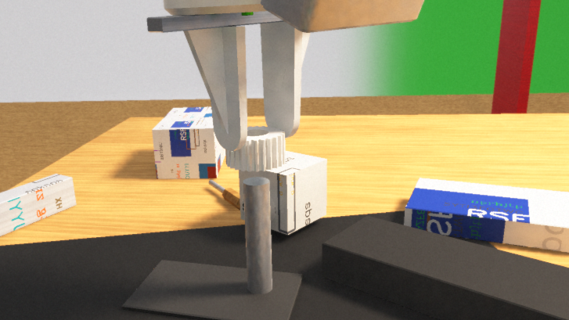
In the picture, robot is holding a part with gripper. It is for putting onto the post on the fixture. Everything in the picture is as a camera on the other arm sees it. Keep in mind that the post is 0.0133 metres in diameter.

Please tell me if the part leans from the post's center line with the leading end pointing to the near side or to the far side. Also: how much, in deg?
0°
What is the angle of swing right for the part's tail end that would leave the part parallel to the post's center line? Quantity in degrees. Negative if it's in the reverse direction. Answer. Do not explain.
0
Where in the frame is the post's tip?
[256, 181]
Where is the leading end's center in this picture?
[255, 162]
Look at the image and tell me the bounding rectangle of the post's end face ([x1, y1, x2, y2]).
[243, 176, 269, 185]
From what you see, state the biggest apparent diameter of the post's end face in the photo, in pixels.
26 px
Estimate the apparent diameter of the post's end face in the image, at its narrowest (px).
9 px
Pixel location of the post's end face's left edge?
[243, 181]
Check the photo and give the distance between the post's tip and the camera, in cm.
26.6 cm
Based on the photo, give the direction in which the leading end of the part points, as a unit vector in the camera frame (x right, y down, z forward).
[0.06, 0.95, 0.31]
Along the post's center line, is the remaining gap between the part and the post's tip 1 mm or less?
No
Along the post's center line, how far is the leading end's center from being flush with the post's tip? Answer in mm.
10 mm
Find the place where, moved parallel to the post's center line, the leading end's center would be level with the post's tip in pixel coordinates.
[256, 181]
